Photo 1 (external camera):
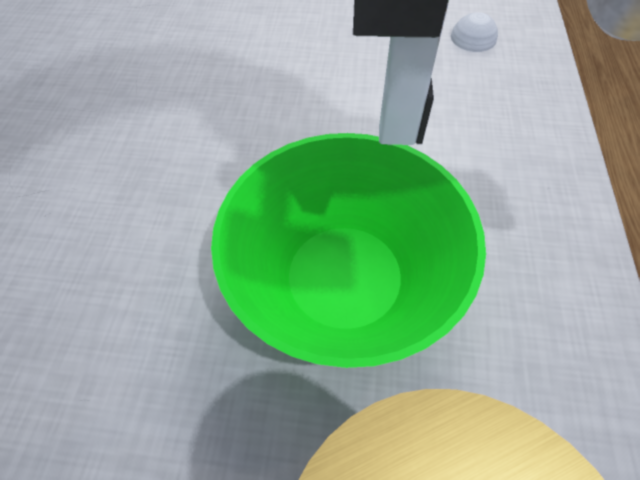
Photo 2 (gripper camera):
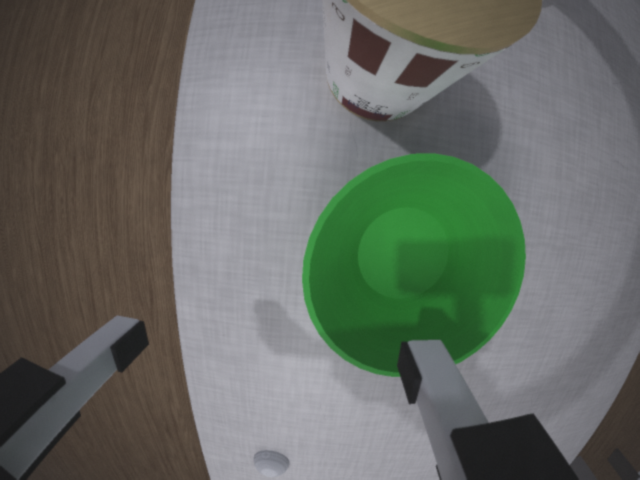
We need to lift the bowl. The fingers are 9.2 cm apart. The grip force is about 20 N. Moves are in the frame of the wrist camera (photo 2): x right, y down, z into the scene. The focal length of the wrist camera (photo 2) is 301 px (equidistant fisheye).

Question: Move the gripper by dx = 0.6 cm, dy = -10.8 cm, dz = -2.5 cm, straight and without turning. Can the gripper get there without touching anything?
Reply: No

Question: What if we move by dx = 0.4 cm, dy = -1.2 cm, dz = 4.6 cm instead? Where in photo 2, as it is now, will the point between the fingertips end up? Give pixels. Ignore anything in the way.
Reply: [287, 292]

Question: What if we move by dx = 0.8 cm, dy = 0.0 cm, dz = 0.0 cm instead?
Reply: [285, 348]

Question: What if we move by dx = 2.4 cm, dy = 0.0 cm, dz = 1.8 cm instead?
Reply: [333, 334]

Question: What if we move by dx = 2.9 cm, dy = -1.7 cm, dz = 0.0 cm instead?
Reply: [350, 300]

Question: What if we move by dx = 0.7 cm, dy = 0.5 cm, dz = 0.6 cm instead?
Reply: [284, 356]

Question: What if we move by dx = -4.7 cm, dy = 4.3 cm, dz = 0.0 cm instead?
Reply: [160, 430]

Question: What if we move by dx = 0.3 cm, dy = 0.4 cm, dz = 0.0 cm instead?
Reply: [271, 359]

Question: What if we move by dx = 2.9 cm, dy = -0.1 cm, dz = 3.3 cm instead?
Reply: [342, 322]
